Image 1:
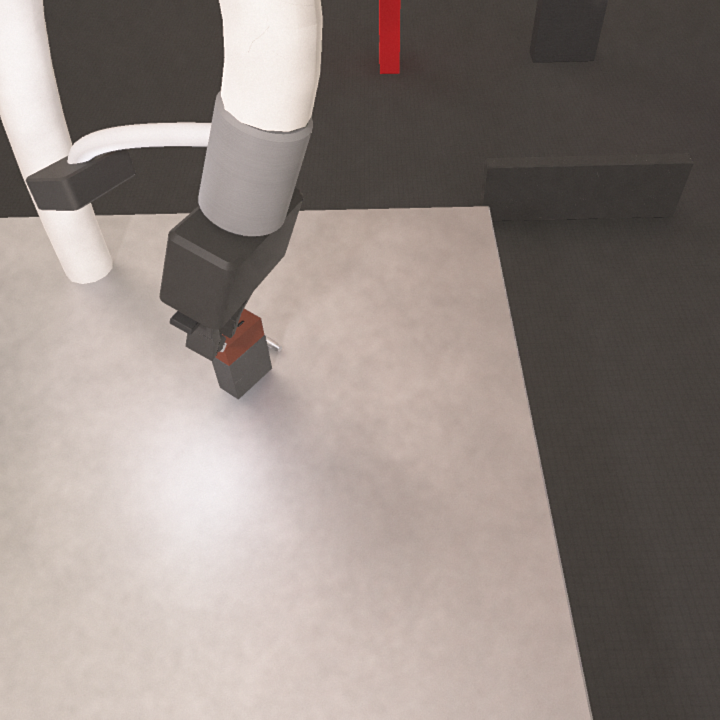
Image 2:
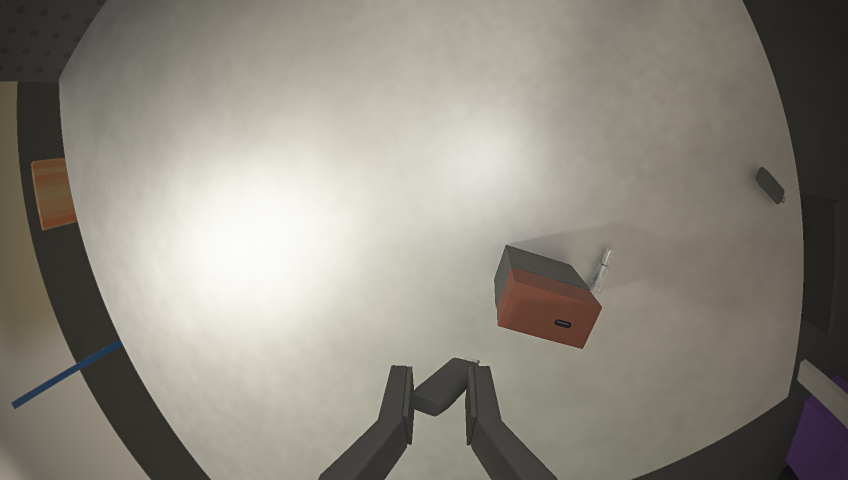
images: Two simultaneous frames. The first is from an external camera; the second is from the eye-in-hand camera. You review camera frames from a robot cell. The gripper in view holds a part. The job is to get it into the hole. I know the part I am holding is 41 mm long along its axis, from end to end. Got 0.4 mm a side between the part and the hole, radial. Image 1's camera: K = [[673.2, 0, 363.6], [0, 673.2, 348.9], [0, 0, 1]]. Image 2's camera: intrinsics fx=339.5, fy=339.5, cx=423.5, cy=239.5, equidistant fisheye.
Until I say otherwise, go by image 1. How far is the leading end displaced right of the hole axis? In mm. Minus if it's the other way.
-18.4
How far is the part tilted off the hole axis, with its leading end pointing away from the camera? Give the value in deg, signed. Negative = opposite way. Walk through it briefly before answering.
Leading end at (223, 347)
10 mm back along its center line: (218, 342)
If it were straight, that would be at (221, 339)
The difference has a component of 1.9 px toward the camera
At about 0.89 px/mm, that's 1.9 / 0.89 = 2.1 mm
Its back end leans asin(2.1 / 10) = 12° that way, so its leading end points away from the camera
Answer: +12
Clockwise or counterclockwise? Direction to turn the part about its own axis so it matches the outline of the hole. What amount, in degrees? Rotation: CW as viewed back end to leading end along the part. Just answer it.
Clockwise, 16°
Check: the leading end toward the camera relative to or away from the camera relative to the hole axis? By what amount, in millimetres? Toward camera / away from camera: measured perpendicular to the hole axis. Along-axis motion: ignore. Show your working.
Image 1: leading end at (223, 347), hole at (240, 323)
Image 2: leading end at (472, 360), hole at (562, 323)
Let g be the gap along the axis, d the offset away from image 1's camera, and s the offset to the right in image 1
s ≈ -18.4 mm
In image 1 it looks -16.2 mm out along the axis: 0.71 g + 0.71 d + 0.02 s = -16.2
In image 2 it looks -42.5 mm across the axis (right is positive): 0.98 d + 0.18 s = -42.5
Solving: g = 17.7 mm, d = -40.0 mm
Answer: Toward, 40.0 mm
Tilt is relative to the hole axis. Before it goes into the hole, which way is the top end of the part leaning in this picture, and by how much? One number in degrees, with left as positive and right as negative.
17°
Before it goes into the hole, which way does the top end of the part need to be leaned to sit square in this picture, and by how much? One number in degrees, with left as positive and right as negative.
-17°
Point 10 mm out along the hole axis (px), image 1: (238, 315)
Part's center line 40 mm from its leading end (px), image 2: (424, 404)
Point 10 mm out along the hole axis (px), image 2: (567, 333)
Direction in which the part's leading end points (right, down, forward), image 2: [0.52, -0.10, 0.85]
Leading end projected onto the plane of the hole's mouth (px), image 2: (473, 341)
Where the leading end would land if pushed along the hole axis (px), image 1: (227, 361)
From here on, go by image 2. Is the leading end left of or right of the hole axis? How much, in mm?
Left, 43.9 mm
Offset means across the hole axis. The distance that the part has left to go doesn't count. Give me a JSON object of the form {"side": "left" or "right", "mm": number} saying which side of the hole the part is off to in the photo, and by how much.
{"side": "left", "mm": 43.9}
